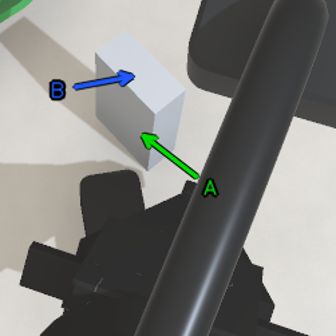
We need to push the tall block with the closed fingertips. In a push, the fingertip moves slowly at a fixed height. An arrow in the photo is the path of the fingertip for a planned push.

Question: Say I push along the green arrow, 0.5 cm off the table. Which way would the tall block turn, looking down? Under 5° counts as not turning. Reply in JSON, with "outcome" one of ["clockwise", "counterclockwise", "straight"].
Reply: {"outcome": "straight"}
